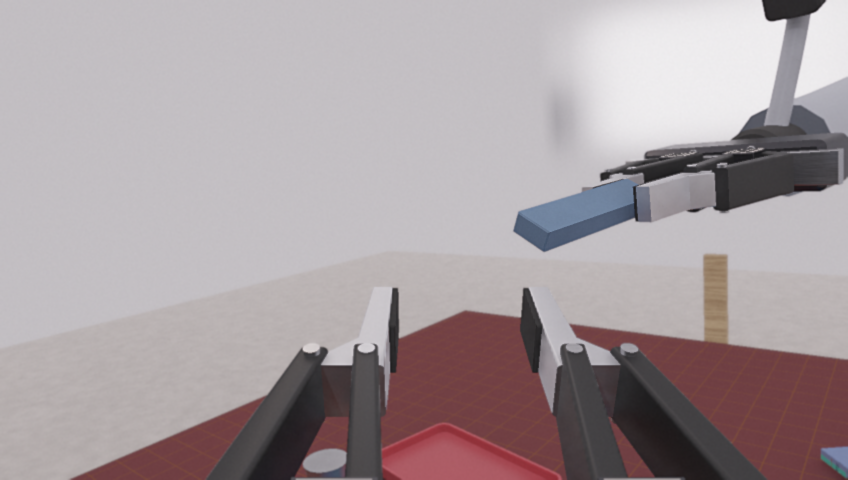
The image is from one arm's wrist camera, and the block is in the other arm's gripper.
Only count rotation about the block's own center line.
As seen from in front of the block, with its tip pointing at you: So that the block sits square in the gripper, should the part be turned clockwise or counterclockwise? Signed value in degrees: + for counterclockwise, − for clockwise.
27
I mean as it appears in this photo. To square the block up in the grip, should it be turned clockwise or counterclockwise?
Counterclockwise
